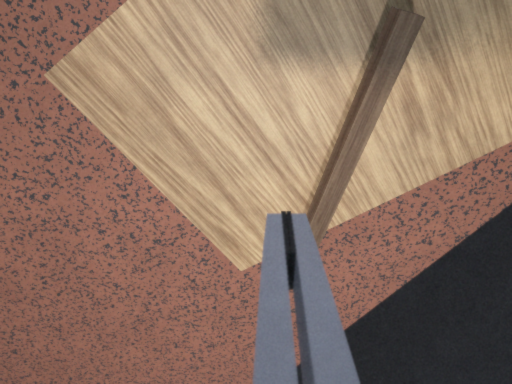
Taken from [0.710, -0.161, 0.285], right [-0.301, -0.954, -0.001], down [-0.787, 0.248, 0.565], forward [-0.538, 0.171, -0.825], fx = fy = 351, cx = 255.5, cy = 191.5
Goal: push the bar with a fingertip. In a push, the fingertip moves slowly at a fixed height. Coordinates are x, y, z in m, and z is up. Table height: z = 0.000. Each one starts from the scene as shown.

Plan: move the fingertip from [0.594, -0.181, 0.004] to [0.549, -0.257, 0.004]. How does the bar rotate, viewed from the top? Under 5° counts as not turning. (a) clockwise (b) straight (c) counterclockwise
a

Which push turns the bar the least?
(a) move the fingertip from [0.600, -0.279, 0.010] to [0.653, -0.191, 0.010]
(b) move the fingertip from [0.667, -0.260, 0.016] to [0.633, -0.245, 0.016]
(b)

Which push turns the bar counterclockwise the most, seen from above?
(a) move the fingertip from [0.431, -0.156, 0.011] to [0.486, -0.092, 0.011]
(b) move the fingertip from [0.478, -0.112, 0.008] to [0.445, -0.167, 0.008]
(b)
